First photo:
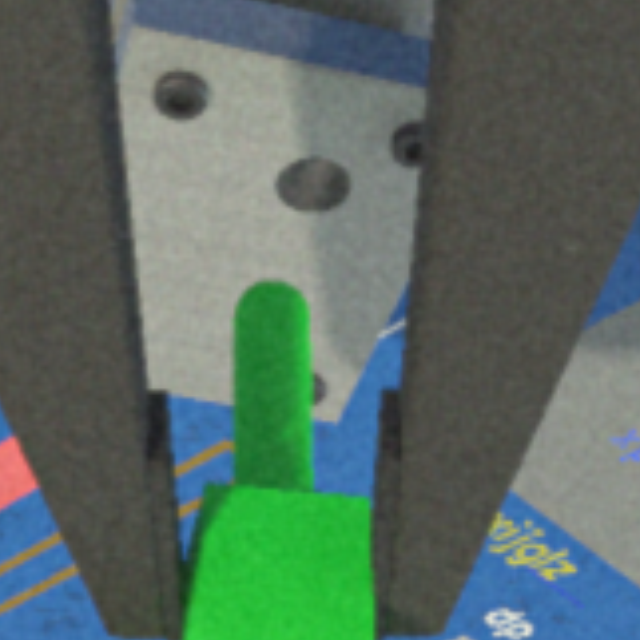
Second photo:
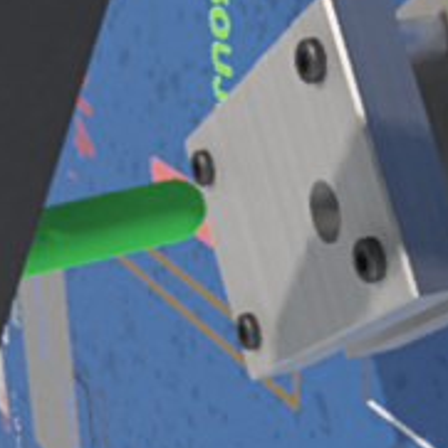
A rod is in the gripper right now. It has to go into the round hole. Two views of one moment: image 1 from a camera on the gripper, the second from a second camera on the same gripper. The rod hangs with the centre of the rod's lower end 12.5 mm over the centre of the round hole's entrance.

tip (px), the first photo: (271,288)
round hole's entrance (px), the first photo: (313,185)
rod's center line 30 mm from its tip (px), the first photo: (273,585)
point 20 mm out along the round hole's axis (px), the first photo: (317,356)
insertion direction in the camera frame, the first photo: [0.00, -0.87, 0.49]
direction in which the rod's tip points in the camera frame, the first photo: [0.00, -0.90, 0.43]
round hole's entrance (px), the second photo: (325,212)
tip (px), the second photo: (203,202)
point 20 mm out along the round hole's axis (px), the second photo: (148,248)
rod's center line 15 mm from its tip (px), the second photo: (68,234)
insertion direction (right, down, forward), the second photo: [0.96, -0.21, 0.16]
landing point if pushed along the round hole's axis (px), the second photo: (312,180)
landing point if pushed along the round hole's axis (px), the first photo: (270,183)

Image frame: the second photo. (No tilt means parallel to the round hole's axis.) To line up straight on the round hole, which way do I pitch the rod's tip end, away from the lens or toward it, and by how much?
Away from the lens, 3°

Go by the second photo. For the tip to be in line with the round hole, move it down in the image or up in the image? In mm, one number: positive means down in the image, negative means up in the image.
3.6

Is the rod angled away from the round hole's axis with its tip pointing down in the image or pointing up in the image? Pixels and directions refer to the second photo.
up

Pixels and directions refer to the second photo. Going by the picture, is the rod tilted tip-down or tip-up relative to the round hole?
tip-up

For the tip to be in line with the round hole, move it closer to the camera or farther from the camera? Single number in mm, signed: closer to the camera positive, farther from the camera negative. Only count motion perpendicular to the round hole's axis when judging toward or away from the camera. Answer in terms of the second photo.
1.5

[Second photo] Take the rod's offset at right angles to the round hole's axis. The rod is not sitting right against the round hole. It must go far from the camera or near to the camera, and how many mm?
Near to the camera, by 1.5 mm.
